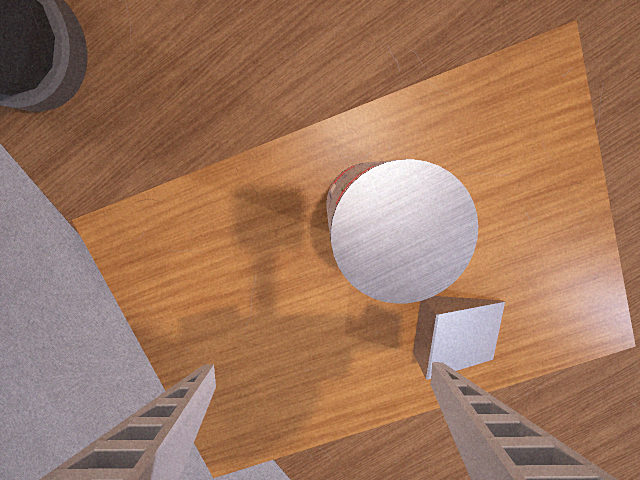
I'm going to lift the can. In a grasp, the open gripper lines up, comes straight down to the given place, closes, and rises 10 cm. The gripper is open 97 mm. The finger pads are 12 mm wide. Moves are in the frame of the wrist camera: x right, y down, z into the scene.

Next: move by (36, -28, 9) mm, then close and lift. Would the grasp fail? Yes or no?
Yes

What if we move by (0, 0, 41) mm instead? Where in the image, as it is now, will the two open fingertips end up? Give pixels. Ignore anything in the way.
(237, 346) and (407, 344)

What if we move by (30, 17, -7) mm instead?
(279, 422) and (507, 420)

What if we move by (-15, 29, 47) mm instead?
(215, 391) and (379, 389)

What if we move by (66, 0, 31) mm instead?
(354, 352) and (534, 350)

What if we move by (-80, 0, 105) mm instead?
(154, 319) and (280, 318)

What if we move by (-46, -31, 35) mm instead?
(152, 294) and (326, 292)

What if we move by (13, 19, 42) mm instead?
(261, 378) and (429, 376)

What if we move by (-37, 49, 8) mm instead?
(142, 471) and (346, 469)
